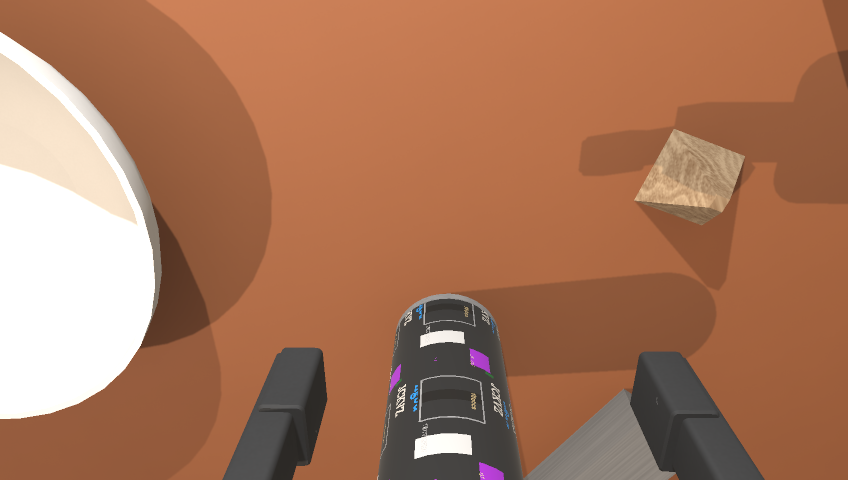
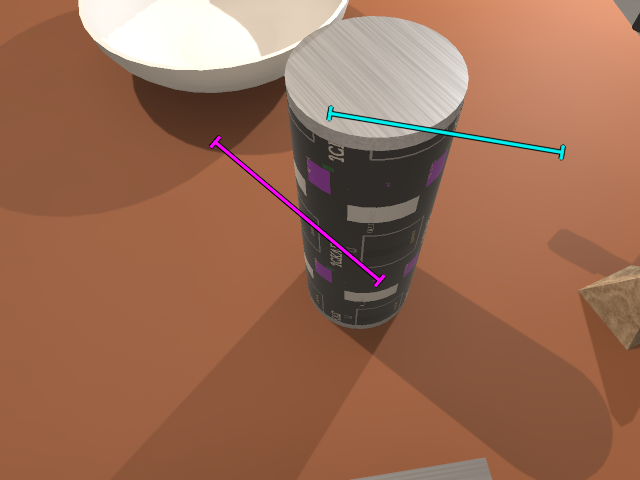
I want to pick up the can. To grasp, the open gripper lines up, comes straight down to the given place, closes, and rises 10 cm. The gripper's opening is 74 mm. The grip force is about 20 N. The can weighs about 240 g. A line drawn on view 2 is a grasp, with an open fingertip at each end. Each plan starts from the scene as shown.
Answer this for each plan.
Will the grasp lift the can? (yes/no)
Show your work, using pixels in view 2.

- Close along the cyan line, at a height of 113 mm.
Open fingertips: (330, 113) and (562, 152)
Way in: a finger hits the can at (293, 72).
Answer: no

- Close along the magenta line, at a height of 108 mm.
Open fingertips: (215, 142) and (379, 280)
Way in: clear.
Between the pads: nothing. They close 5 mm to the side of it.
Answer: no
